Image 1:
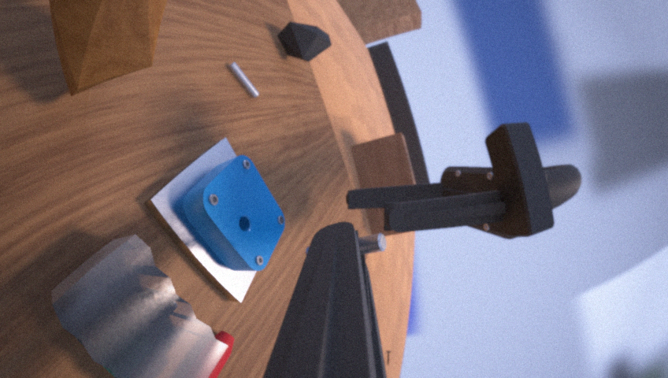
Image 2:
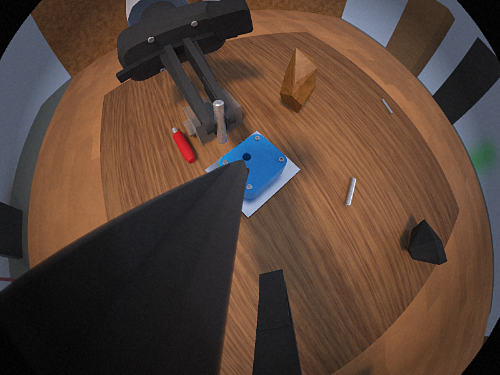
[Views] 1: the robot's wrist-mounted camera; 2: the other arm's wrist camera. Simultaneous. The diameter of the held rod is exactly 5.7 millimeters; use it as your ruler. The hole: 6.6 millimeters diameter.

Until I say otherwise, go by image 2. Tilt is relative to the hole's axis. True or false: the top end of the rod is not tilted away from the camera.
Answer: False

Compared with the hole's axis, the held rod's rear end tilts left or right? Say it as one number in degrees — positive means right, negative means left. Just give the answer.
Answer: 3

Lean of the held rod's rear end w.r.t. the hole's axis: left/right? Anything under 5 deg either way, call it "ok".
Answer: ok

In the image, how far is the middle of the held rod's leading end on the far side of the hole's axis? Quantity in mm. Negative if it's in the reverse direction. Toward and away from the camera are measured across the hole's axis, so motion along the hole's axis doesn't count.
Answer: -2.1

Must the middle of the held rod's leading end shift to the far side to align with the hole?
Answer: yes
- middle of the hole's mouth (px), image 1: (245, 223)
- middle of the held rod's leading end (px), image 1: (309, 253)
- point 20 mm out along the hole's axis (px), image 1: (283, 216)
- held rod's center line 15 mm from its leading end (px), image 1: (343, 248)
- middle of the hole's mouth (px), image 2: (246, 156)
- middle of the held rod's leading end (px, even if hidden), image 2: (222, 141)
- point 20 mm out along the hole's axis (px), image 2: (246, 141)
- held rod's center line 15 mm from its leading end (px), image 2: (220, 123)
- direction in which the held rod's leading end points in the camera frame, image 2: [-0.04, 0.48, 0.88]
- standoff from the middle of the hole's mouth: 26.8 mm
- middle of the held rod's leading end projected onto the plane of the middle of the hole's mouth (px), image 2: (226, 161)
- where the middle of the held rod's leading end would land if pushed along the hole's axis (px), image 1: (256, 258)

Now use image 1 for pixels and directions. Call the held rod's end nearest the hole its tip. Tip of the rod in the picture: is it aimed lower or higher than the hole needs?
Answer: lower

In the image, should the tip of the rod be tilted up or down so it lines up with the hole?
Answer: up

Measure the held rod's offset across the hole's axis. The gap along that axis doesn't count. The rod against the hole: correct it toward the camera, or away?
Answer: toward the camera

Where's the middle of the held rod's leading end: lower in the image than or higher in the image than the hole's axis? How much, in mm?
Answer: 15.3 mm lower
